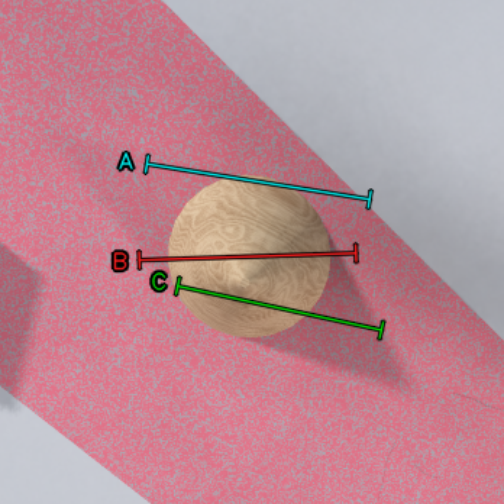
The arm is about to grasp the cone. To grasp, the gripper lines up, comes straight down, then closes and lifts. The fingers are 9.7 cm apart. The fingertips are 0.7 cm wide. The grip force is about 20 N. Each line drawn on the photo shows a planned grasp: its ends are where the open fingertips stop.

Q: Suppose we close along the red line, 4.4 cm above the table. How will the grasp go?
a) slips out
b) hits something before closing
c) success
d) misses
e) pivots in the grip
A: a
